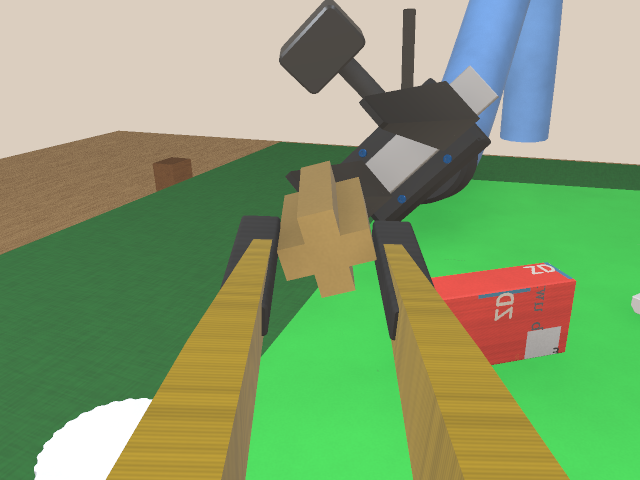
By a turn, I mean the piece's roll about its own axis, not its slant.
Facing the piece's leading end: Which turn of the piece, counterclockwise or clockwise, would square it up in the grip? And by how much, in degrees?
17 degrees counterclockwise
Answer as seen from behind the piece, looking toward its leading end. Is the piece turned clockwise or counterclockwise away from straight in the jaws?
counterclockwise
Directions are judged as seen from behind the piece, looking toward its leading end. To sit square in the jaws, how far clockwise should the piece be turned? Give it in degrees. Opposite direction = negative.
17
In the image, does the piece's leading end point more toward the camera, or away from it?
away
